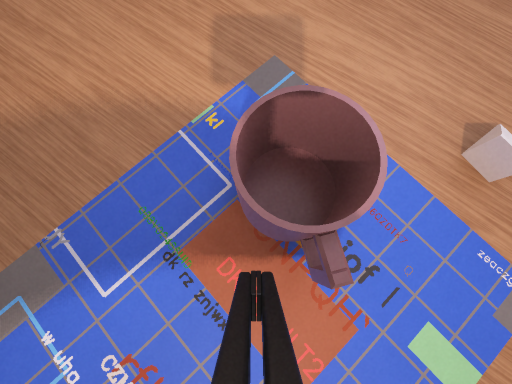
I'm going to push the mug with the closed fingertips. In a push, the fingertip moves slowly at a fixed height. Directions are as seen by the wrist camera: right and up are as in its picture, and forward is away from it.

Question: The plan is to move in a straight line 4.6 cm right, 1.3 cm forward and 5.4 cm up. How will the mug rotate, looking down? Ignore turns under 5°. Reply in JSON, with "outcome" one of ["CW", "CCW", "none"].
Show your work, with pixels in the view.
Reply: The push goes from [256, 283] to [337, 178].
In the view, it goes mostly up.
The center of mass is at [297, 187]. Projected to the push's height, it's at [305, 173].
The push's line passes right of the center of mass.
Pushing up, right of the center of mass, turns it counterclockwise.
Answer: {"outcome": "CCW"}

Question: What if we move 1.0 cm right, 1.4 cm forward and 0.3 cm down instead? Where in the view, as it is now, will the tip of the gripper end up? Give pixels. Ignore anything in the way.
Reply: [273, 279]

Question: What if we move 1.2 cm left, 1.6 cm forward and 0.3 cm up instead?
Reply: [234, 268]
